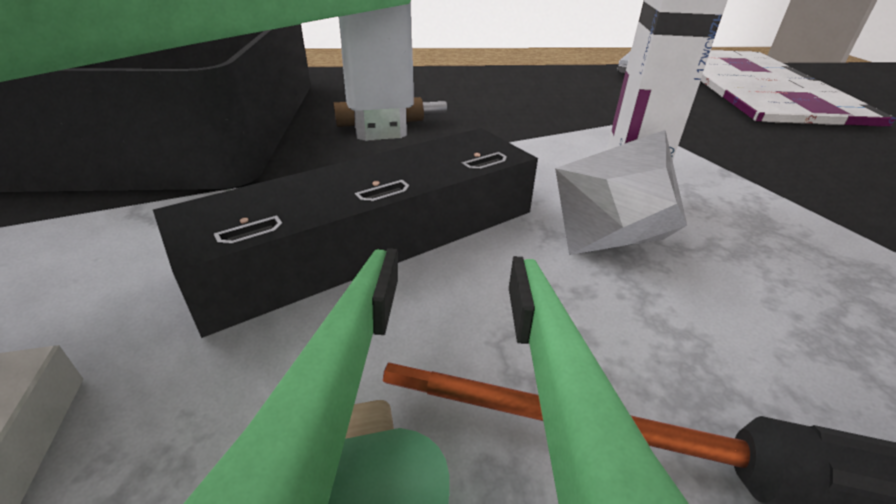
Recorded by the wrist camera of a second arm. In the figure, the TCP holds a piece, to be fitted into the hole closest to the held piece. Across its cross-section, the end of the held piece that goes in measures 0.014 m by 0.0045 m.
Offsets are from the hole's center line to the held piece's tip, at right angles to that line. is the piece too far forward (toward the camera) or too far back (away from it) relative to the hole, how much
too far back, 3.8 mm
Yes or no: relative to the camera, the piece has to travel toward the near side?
Yes
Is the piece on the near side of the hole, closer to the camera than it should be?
No
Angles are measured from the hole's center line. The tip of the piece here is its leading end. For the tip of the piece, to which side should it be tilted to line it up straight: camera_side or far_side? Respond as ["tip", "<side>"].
["tip", "far_side"]
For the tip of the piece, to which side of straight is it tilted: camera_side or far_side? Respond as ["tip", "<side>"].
["tip", "camera_side"]
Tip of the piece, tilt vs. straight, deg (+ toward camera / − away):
5°
